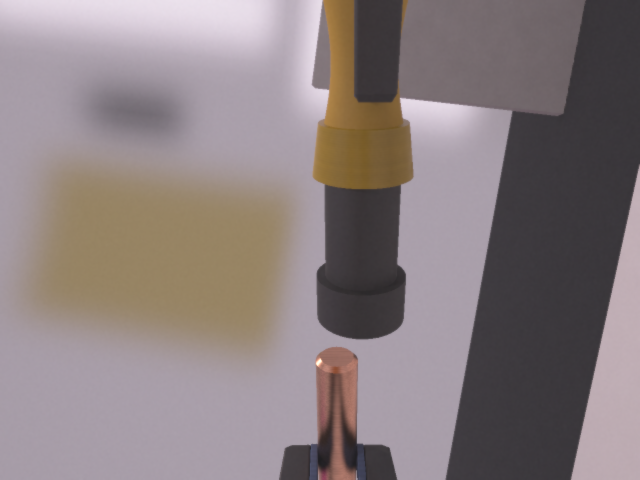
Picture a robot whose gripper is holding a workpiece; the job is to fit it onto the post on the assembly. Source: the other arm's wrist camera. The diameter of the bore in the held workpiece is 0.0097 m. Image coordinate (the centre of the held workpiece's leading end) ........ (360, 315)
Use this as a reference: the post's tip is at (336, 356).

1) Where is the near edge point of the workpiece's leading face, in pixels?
(361, 340)
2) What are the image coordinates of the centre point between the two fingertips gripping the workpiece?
(372, 92)
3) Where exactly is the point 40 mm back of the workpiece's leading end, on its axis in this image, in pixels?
(363, 128)
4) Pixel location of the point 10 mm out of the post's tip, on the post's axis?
(336, 317)
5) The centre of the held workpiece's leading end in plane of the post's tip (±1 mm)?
no
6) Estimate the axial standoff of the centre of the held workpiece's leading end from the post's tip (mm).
10.5 mm
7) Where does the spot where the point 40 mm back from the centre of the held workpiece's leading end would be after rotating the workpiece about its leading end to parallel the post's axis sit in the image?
(363, 128)
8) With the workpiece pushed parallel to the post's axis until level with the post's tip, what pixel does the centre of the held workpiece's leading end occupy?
(359, 356)
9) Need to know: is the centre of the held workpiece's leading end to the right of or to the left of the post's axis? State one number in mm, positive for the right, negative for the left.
5.1
